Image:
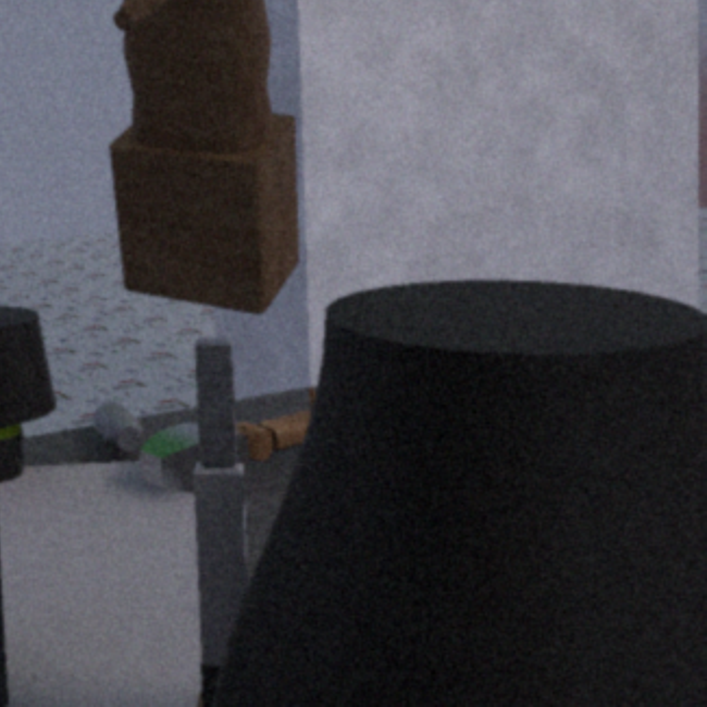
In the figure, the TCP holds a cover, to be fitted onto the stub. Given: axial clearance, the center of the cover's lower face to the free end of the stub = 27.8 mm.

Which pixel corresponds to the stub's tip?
(213, 338)
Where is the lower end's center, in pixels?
(211, 276)
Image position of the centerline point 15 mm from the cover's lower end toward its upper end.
(201, 117)
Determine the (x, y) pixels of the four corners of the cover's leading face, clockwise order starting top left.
(166, 240), (301, 261), (263, 318), (121, 292)
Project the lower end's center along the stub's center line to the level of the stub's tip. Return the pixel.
(224, 583)
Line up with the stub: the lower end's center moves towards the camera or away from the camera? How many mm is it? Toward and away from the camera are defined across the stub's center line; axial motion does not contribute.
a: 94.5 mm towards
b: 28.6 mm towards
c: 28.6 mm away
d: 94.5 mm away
d
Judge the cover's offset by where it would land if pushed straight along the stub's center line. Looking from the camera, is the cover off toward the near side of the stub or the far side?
Near side
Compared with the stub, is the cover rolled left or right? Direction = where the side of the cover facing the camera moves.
left
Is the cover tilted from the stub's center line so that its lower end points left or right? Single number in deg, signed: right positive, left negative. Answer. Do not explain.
1
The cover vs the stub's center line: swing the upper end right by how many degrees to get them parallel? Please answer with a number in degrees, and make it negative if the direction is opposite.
1
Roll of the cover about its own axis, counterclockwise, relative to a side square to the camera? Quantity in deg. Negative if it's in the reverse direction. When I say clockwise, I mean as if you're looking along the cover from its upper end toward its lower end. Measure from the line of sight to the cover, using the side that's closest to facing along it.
-24
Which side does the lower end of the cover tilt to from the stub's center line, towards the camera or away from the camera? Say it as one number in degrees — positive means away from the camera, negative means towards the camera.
20
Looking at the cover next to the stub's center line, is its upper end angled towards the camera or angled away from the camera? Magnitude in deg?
20° towards
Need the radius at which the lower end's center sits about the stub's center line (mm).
94.5
